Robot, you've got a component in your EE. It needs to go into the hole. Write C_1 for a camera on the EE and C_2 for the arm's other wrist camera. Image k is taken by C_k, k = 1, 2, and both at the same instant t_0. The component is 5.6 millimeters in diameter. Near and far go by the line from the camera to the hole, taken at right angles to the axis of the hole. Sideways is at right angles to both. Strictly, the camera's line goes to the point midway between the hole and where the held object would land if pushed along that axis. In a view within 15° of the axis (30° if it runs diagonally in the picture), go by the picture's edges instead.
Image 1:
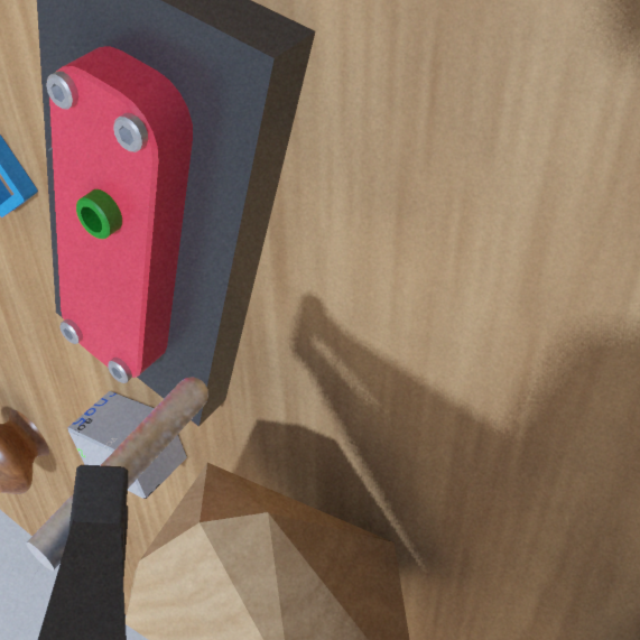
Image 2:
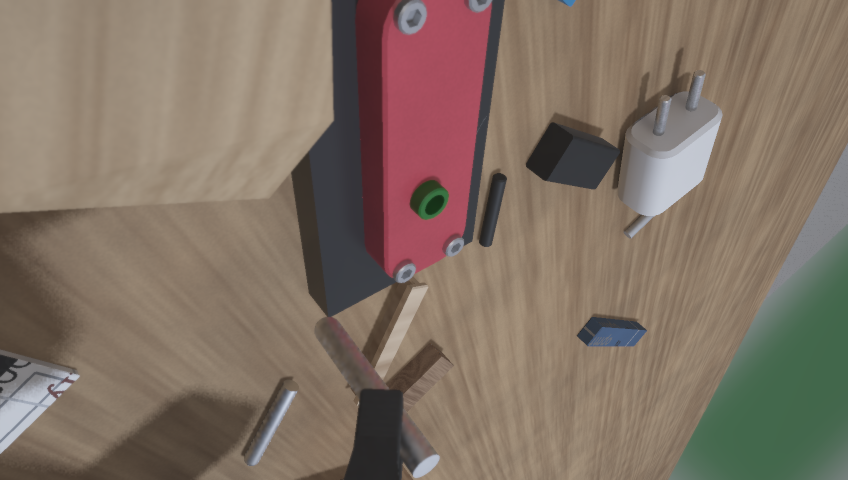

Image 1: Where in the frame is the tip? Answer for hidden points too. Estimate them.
[201, 383]
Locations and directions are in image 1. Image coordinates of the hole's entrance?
[91, 219]
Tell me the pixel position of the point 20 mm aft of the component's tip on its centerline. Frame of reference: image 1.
[124, 466]
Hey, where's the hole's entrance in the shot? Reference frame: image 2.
[434, 205]
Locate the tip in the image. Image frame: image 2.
[321, 321]
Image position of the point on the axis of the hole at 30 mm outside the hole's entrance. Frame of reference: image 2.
[515, 279]
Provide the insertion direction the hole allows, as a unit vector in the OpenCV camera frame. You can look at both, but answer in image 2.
[-0.60, -0.59, 0.54]
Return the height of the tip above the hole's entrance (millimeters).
14.9
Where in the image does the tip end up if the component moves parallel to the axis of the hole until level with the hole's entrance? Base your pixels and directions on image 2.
[287, 277]
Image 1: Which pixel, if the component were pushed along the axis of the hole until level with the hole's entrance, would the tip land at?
[254, 333]
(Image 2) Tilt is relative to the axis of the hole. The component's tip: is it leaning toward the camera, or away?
away
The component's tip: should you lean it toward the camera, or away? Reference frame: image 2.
toward
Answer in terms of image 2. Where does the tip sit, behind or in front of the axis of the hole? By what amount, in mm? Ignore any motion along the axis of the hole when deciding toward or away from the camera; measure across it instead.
18.5 mm in front
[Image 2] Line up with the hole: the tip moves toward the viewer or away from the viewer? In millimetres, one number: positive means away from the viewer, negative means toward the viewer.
18.5
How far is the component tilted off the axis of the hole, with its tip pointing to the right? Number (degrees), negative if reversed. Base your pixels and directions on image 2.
1
